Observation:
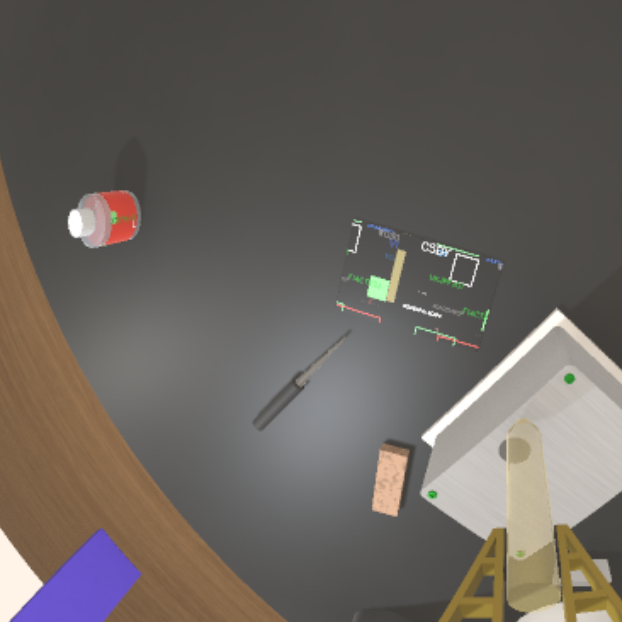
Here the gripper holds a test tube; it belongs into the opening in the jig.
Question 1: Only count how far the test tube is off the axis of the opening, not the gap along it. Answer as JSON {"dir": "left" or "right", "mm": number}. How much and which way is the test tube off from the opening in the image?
{"dir": "right", "mm": 4.2}
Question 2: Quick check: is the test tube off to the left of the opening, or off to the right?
It's off to the right.
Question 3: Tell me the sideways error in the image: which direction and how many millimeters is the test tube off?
Right, 4.2 mm
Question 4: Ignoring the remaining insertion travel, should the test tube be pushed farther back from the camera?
Yes.
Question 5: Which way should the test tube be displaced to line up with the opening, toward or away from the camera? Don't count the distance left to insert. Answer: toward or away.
away
